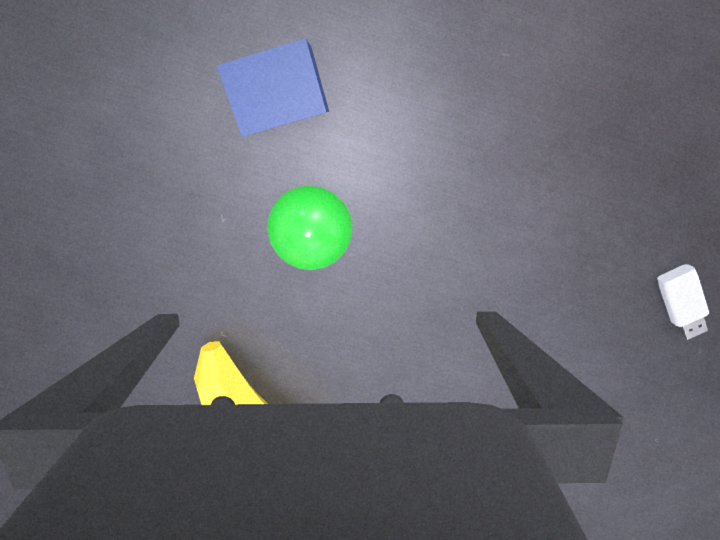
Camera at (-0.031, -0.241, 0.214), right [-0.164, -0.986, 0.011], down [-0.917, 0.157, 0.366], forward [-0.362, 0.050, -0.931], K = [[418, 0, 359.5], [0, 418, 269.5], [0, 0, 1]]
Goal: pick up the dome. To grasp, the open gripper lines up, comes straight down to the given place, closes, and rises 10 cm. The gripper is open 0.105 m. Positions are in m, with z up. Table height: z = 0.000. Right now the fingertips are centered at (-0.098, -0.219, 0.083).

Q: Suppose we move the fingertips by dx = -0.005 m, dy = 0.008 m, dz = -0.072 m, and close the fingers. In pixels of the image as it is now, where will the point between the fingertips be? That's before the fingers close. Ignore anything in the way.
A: (323, 262)

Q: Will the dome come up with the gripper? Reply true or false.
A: false

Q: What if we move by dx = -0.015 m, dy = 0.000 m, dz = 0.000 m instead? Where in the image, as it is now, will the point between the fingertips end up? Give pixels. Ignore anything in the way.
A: (335, 352)

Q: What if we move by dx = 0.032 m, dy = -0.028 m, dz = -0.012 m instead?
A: (391, 209)

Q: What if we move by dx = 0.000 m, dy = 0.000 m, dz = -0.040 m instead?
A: (333, 274)

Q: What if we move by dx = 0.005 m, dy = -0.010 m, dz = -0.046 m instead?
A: (352, 255)

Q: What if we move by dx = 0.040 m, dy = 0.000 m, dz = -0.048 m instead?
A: (316, 182)

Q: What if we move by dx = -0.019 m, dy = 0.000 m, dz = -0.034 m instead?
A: (340, 319)

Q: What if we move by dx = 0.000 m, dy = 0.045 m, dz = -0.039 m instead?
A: (233, 291)
